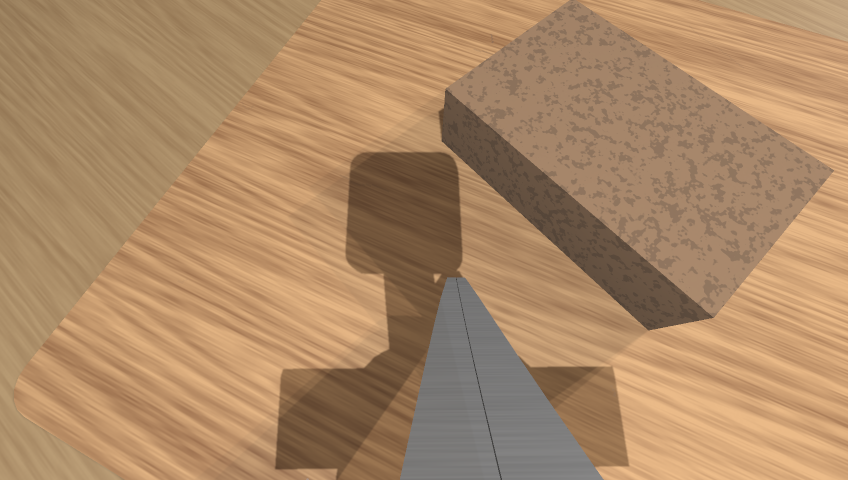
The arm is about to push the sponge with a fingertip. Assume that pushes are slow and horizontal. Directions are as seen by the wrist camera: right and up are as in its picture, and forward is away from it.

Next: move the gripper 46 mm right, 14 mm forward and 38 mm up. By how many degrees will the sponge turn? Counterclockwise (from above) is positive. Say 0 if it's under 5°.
0

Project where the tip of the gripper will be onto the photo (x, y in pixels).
(577, 182)
